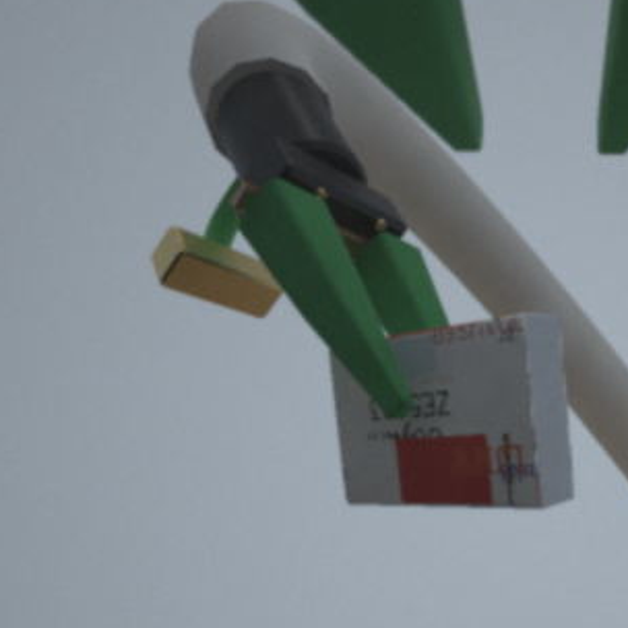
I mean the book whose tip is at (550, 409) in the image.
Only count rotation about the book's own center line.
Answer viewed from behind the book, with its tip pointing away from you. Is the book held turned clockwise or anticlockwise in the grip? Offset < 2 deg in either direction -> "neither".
Clockwise
